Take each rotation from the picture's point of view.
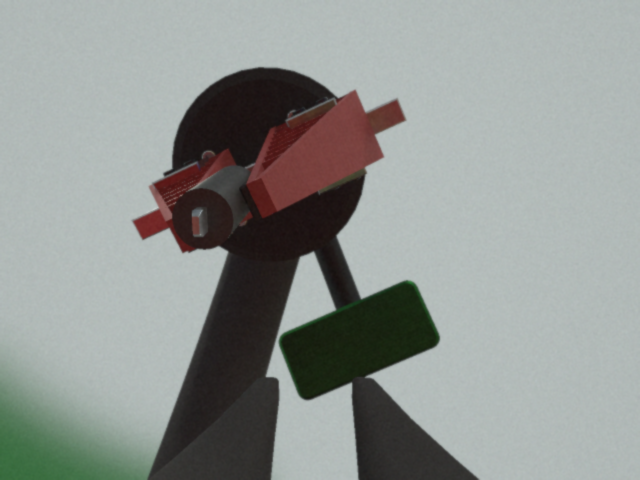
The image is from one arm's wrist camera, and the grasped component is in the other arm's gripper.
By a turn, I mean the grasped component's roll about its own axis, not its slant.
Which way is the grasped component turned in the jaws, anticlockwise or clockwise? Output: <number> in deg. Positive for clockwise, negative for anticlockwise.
24
